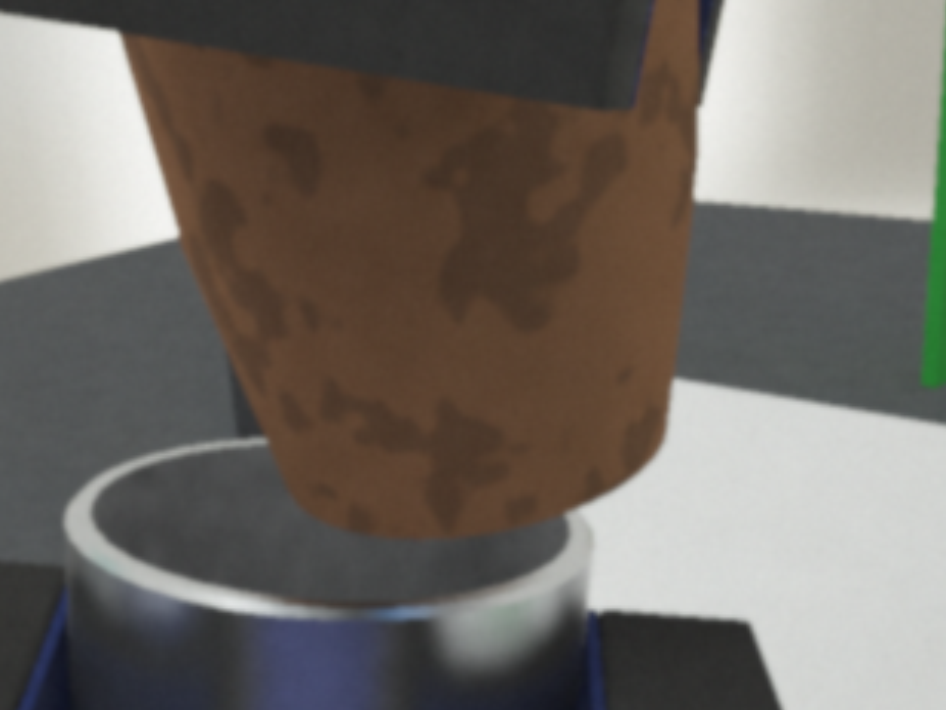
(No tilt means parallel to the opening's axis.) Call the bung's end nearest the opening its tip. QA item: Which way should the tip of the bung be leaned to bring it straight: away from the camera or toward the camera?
The tip should be leaned 9° toward the camera.

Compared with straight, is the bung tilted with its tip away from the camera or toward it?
It's tilted with its tip away from the camera.

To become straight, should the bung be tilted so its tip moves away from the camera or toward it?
It should be tilted so its tip moves toward the camera.

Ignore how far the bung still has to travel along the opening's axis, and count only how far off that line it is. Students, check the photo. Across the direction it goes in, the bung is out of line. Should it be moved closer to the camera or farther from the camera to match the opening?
Farther

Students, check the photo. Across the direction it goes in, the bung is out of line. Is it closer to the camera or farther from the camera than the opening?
Closer

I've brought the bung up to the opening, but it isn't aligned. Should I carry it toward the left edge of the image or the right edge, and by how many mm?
The left edge, 7.3 mm

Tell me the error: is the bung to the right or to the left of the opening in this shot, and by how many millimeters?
To the right, 7.3 millimeters

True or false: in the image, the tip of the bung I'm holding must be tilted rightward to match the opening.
False
